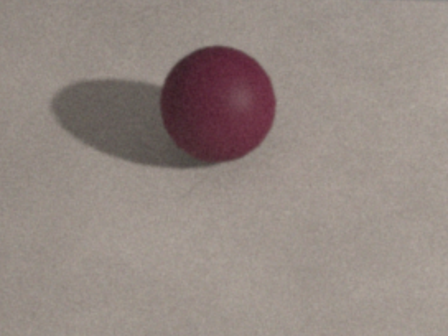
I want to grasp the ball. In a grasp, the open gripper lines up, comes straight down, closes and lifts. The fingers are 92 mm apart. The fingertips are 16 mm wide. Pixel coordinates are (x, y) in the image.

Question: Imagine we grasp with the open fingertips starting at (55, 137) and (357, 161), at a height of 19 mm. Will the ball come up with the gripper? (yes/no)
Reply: no
